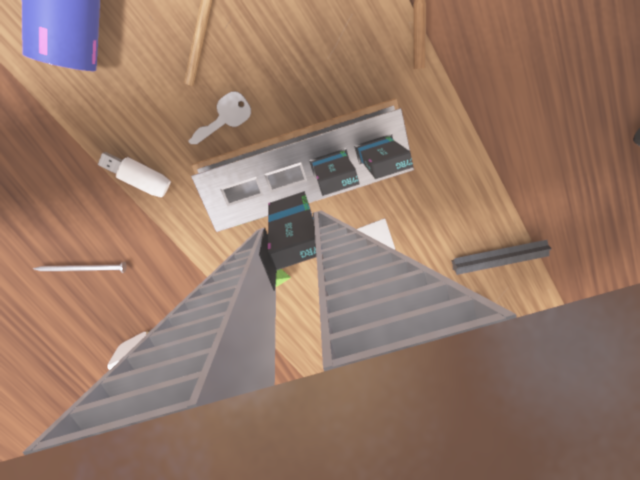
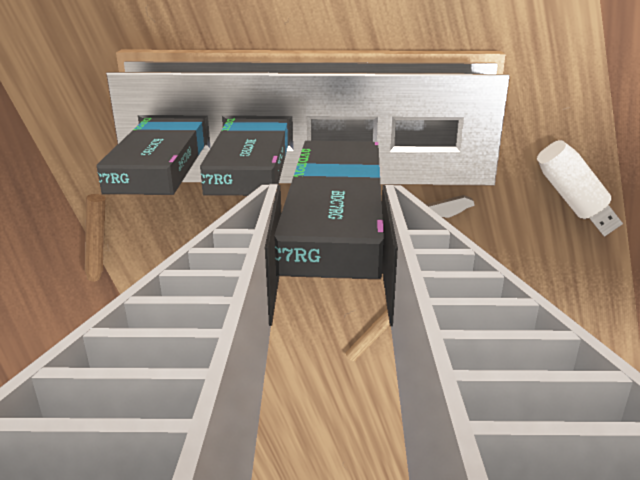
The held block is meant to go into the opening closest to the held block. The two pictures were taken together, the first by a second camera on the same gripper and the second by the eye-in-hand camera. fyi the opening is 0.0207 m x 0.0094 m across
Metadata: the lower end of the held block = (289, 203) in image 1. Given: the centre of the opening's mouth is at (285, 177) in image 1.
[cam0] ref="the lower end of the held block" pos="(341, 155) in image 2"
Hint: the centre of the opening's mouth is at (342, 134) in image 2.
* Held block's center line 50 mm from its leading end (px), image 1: (294, 243)
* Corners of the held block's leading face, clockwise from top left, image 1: (270, 203), (303, 192), (307, 204), (274, 215)
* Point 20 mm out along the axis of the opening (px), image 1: (285, 187)
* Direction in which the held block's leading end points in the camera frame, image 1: [-0.12, -0.41, 0.91]
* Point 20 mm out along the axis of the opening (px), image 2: (341, 154)
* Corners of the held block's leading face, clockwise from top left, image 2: (307, 142), (375, 143), (374, 168), (308, 166)
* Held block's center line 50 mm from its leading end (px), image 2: (331, 235)
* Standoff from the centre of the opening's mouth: 35.0 mm
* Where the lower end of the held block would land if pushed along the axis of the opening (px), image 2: (341, 119)
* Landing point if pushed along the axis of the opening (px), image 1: (288, 185)
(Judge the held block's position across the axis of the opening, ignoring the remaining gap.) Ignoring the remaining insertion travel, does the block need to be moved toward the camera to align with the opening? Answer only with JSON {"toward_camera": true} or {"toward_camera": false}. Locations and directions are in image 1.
{"toward_camera": true}
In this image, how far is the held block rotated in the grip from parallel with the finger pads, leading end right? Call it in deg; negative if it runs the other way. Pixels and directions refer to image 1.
-3.1
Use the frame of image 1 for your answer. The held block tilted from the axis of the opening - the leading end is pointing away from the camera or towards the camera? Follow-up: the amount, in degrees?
Towards, 0.5 degrees
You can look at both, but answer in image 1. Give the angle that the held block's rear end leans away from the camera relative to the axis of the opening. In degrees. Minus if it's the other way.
0.5
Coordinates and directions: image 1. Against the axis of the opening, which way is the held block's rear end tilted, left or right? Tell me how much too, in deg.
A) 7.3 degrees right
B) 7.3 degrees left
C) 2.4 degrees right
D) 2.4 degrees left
C
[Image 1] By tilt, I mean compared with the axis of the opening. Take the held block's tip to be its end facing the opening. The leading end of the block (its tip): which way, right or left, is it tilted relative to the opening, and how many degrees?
Left, 2.4°
